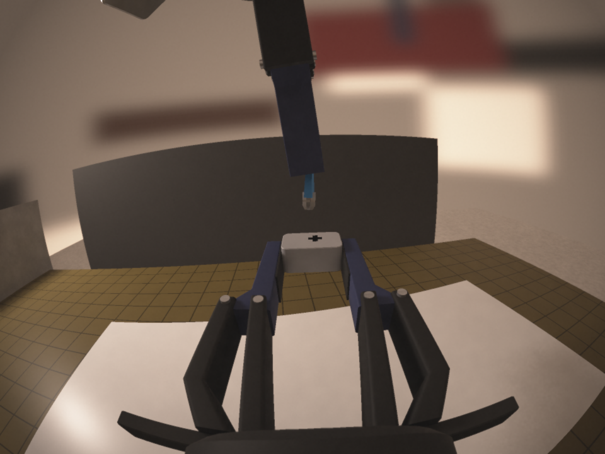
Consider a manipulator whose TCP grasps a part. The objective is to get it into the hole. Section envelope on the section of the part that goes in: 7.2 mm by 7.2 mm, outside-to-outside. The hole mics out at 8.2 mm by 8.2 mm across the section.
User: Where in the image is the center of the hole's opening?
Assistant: (315, 238)
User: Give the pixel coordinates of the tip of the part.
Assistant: (308, 209)
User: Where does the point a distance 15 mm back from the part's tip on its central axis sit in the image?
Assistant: (309, 183)
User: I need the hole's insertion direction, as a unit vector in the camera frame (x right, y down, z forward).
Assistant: [0.03, 0.92, 0.40]
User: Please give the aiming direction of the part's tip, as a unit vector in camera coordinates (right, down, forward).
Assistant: [-0.03, 0.99, 0.14]
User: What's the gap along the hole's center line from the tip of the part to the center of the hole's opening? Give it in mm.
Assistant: 18.6 mm
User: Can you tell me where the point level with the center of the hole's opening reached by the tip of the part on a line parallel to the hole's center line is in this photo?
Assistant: (309, 239)
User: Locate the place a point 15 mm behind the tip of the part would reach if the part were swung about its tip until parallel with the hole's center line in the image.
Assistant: (307, 183)
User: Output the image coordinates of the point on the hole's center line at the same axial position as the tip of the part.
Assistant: (314, 208)
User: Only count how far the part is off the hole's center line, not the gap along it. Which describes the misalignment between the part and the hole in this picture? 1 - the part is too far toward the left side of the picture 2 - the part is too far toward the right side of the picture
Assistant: 1
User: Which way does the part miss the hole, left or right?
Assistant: left
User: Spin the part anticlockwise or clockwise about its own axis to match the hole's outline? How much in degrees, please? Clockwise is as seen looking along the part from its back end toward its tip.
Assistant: Can't tell exactly from this view: somewhere between 20° clockwise and 17° anticlockwise. A closer look or another angle would help.
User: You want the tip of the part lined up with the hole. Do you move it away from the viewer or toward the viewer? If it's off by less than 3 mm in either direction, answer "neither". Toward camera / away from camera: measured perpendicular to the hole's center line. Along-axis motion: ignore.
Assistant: neither
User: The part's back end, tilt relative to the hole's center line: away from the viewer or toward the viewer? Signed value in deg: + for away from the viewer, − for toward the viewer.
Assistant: 16
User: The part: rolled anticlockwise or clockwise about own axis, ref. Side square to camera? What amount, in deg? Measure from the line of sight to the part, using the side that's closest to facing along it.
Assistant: Unclear from this view: somewhere between 38° clockwise and 1° clockwise. A closer look or another angle would help.
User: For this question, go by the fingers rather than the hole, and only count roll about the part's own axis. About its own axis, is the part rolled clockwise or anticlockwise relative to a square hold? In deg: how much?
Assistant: Unclear from this view: probably between 13° clockwise and 24° anticlockwise. A closer look or another angle would help.
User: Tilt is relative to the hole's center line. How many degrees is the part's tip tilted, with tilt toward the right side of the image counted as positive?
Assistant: -4°
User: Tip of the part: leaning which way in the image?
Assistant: Left
